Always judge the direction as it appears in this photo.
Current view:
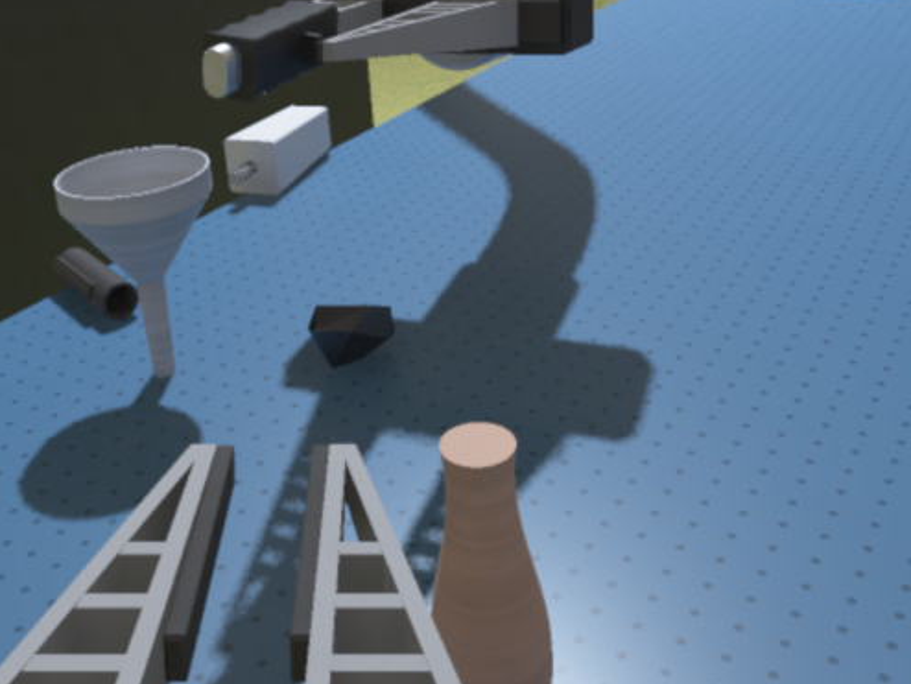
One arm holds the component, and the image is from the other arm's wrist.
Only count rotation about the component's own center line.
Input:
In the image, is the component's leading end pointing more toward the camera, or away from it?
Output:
Toward

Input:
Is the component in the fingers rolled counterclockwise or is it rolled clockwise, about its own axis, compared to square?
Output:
Clockwise

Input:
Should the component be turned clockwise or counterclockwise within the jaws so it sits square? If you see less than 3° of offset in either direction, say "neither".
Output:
Counterclockwise
